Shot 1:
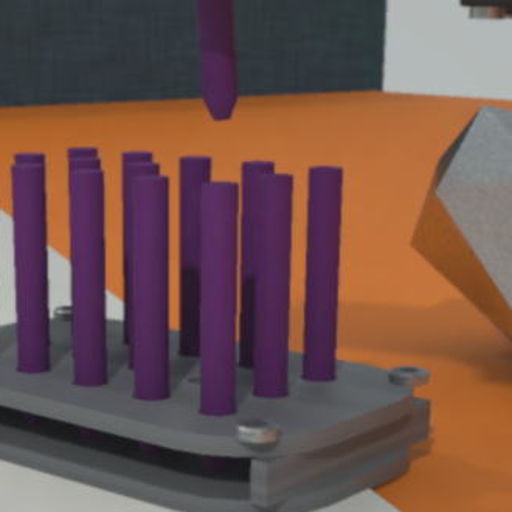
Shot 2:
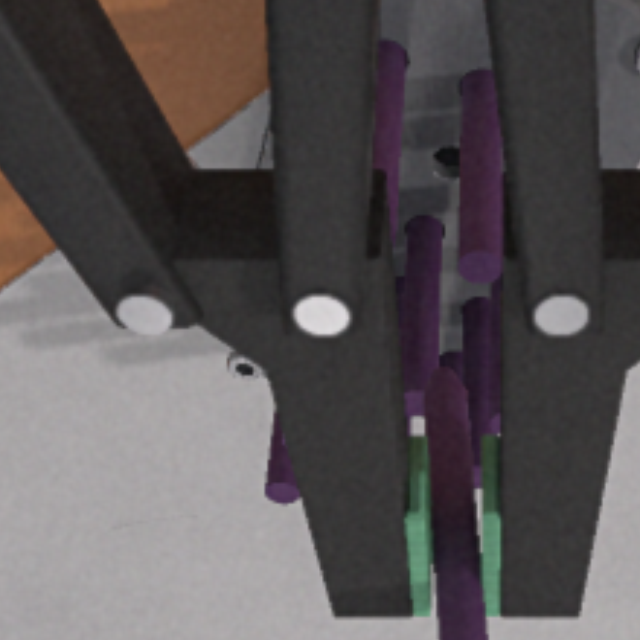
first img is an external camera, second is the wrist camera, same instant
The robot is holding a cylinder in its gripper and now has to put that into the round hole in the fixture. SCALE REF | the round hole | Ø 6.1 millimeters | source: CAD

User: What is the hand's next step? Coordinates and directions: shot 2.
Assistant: Tilt the cylinder's tail end 4.7 deg left and 2.8 deg to the near side, pivoting on its tip. Move the cylinder 2 mm to the far side. Then slide it straight in.
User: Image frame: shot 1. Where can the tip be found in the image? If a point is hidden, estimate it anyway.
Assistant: [221, 119]
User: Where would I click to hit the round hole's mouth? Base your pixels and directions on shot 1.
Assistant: [205, 379]
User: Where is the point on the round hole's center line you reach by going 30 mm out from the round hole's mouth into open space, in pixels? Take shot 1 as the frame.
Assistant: [206, 205]
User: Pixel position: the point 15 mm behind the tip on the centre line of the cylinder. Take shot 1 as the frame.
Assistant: [215, 23]
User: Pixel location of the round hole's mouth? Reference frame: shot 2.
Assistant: [451, 163]
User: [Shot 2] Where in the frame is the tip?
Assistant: [443, 373]
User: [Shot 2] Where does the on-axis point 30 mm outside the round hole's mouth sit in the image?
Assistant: [447, 308]
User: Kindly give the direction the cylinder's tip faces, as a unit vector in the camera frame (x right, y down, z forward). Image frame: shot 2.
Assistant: [-0.08, -0.86, 0.50]
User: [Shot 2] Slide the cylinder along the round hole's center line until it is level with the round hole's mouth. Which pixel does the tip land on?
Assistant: [449, 150]
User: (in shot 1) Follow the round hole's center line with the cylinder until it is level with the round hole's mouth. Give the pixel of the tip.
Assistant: [219, 380]
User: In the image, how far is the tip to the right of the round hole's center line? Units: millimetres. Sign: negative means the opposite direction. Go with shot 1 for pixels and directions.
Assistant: 2
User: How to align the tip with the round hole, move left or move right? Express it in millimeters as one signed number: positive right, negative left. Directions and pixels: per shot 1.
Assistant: -2
